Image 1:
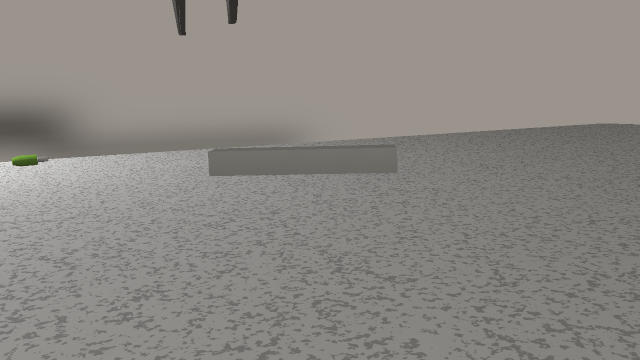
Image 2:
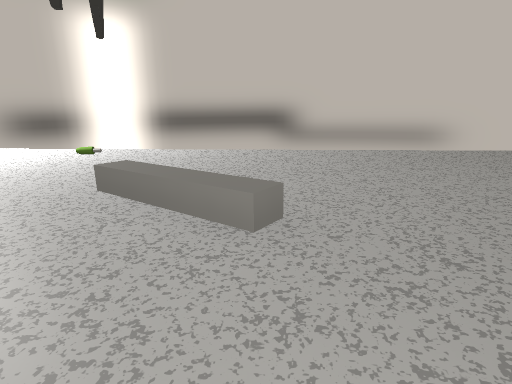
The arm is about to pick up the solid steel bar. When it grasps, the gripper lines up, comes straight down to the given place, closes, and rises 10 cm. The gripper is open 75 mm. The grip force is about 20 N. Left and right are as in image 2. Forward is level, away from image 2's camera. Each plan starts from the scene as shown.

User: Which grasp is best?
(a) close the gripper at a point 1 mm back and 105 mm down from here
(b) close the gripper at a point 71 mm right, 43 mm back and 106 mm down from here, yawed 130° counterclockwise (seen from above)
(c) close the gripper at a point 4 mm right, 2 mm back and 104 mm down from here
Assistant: (b)

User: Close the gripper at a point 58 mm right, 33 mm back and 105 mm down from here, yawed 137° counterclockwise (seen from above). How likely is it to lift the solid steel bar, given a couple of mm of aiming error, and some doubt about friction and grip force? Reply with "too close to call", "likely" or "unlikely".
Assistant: likely

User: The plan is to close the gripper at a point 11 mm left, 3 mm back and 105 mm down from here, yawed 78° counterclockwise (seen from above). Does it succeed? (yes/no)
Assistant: no

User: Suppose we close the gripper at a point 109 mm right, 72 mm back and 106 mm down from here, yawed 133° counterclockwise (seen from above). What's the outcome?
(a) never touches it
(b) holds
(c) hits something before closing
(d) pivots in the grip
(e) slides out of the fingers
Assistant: d

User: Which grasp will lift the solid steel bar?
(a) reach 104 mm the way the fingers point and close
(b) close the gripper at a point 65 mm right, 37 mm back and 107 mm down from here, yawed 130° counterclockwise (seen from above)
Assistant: (b)

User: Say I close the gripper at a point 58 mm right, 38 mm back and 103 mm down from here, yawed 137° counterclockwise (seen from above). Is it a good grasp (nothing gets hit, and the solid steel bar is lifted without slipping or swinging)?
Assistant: Yes.

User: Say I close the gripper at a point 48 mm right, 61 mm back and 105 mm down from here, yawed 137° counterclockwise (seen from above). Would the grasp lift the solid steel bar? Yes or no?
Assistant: No

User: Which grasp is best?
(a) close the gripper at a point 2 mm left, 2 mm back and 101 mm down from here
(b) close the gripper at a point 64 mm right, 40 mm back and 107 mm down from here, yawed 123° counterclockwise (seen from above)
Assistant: (b)

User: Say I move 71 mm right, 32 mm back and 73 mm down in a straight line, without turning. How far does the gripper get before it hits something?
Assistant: All the way
